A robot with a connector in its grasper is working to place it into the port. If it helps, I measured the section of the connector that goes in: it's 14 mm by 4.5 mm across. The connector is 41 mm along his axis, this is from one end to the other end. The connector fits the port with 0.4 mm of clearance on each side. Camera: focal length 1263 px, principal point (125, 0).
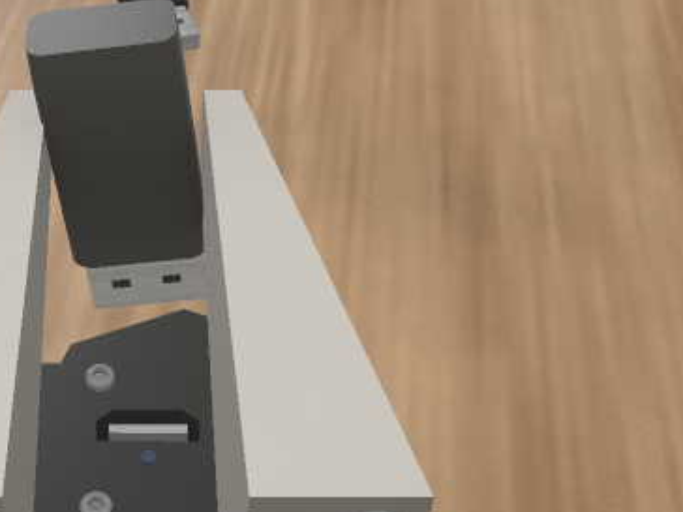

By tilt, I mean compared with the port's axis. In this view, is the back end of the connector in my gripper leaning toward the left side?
Yes

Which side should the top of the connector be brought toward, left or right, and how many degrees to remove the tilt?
Right, 8°

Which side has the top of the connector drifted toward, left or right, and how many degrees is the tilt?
Left, 8°

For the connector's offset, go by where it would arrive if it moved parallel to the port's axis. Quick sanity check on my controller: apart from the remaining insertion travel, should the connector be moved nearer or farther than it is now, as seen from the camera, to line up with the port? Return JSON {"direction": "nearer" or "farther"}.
{"direction": "farther"}

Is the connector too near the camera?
Yes
